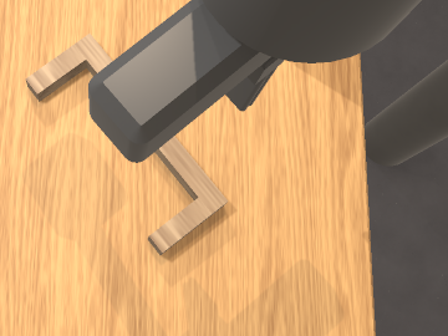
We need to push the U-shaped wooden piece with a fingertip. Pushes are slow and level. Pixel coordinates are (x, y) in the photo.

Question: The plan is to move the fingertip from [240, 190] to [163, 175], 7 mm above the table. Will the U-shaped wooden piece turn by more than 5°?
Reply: Yes.
